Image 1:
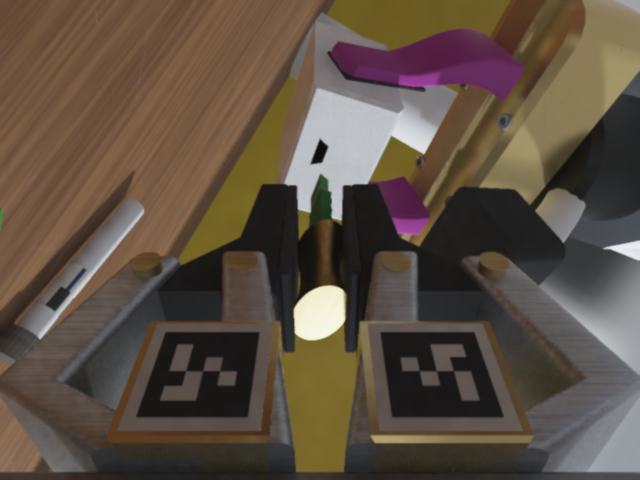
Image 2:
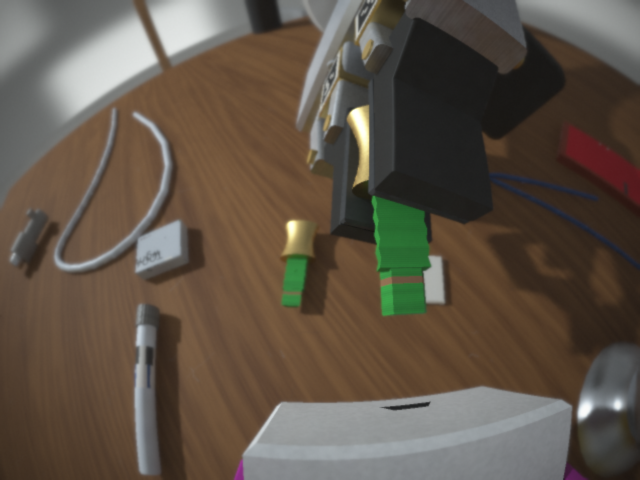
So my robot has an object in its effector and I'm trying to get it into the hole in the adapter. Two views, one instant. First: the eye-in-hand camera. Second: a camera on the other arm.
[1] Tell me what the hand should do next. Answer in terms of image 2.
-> It's lined up and straight, so guide it straight in.
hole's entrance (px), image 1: (320, 153)
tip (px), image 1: (320, 186)
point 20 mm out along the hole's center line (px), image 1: (320, 198)
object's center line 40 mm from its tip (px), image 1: (319, 314)
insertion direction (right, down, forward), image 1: [0.00, -0.68, 0.73]
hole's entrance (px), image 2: (408, 406)
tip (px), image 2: (407, 314)
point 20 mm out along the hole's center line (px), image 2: (404, 284)
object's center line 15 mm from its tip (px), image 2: (400, 226)
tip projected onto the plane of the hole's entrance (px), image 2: (409, 406)
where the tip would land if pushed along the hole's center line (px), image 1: (320, 153)
